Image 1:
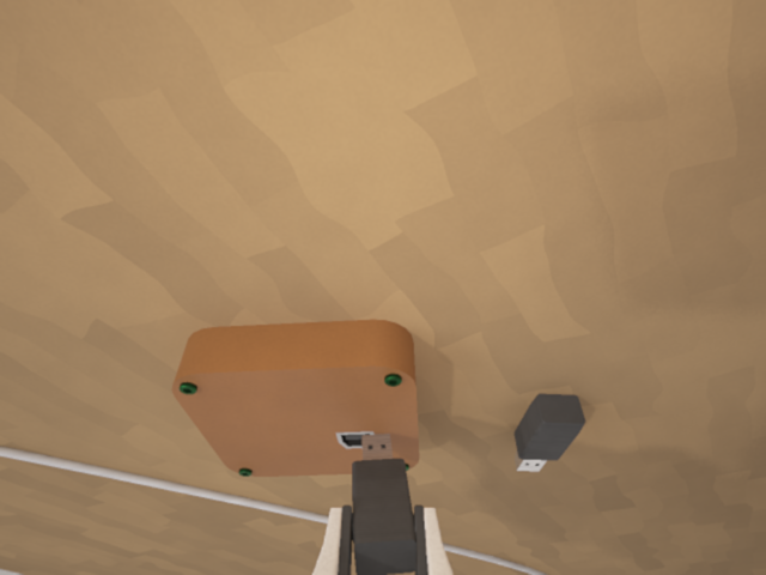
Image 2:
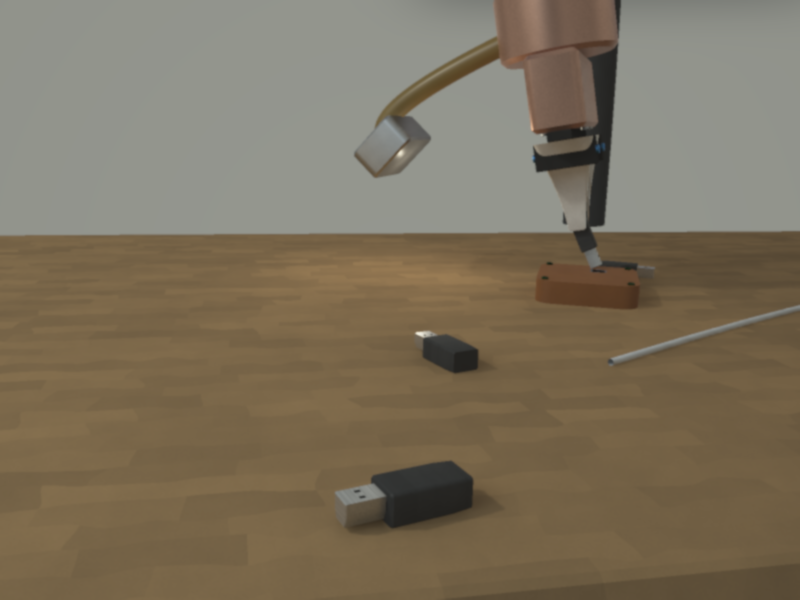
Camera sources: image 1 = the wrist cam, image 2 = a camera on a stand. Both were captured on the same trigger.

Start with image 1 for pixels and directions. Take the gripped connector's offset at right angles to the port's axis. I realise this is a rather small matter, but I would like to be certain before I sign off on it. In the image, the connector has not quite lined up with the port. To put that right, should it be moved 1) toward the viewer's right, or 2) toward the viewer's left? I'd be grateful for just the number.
2
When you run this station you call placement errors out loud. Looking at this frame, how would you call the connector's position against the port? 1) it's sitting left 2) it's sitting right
2
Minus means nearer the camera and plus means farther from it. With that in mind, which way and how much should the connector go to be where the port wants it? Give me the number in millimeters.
+2.0 mm
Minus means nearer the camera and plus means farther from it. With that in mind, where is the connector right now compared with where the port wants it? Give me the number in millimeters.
-2.0 mm
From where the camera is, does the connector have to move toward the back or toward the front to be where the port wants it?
back
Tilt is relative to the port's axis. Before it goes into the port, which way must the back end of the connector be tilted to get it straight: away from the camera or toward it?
The back end must be tilted 26° away from the camera.
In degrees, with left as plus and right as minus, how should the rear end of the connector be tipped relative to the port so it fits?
+3°
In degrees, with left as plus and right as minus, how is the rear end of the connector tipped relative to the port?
-3°
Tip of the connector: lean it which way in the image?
Right
